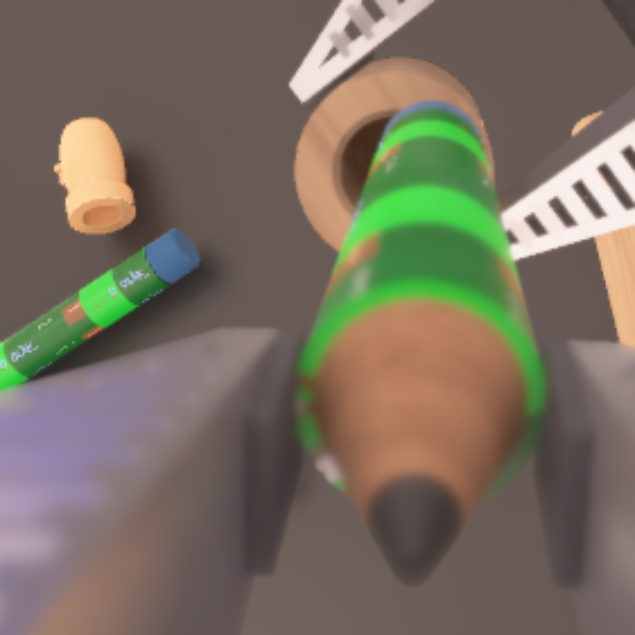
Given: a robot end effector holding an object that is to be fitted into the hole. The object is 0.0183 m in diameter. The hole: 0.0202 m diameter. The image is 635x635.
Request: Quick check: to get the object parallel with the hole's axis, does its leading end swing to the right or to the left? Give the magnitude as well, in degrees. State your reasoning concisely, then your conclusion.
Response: Leading end at [431, 150]
50 mm back along its center line: [429, 204]
If it were straight, that would be at [430, 204]
The difference has a component of 0.9 px to the left
At about 7.34 px/mm, that's 0.9 / 7.34 = 0.1 mm
Its rear end leans asin(0.1 / 50) = 0° that way
So: 0 deg
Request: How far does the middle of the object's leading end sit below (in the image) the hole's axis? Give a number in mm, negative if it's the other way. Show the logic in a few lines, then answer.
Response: Leading end at [431, 150], hole at [394, 172]
Gap along the axis ≈ 1.9 mm
Pushed straight in, it lands at [431, 149]
Its miss has a component of 23.6 px toward the top of the picture
Scale that way ≈ 5.47 px/mm
Offset = 23.6 / 5.47 = 4.3 mm
So: -4.3
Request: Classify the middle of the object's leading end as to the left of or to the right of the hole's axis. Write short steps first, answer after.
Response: Leading end at [431, 150], hole at [394, 172]
Gap along the axis ≈ 1.9 mm
Pushed straight in, it lands at [431, 149]
Its miss has a component of 37.6 px to the right
Scale that way ≈ 5.51 px/mm
Offset = 37.6 / 5.51 = 6.8 mm
So: Right
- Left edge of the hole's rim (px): [339, 172]
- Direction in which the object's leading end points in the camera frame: [0.01, -0.25, 0.97]
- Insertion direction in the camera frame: [0.01, -0.25, 0.97]
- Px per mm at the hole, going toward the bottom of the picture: 5.4
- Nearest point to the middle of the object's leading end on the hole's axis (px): [393, 174]
